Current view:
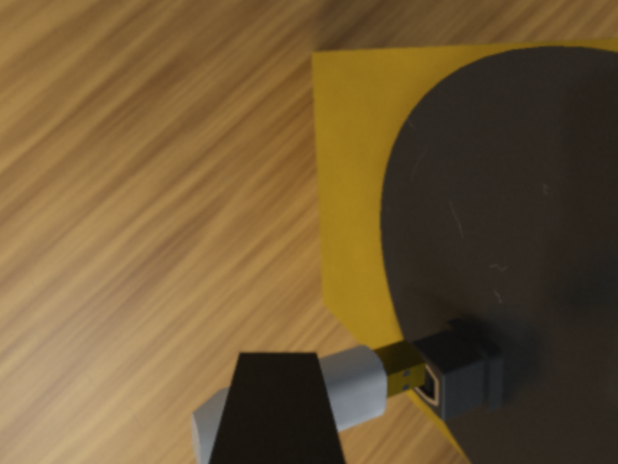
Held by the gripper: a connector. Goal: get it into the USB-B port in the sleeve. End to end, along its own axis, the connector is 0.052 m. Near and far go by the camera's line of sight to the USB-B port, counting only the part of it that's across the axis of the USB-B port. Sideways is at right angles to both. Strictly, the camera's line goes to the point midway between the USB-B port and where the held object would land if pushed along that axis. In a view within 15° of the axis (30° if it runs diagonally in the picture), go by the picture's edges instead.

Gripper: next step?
Tilt the connector's rear end 4° to the far side, pivoting on its tip. Move the connector 4.2 mm toward the bottom of the picture and 15.0 mm to the far side. Then slide it straight in.
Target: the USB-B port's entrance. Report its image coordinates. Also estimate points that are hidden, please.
[424, 380]
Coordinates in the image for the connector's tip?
[415, 363]
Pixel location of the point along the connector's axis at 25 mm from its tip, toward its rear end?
[322, 396]
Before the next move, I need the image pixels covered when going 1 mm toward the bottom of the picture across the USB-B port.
4.5
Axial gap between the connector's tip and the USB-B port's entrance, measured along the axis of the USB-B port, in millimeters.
9.0 mm
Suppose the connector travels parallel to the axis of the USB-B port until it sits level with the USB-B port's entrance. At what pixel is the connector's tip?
[445, 351]
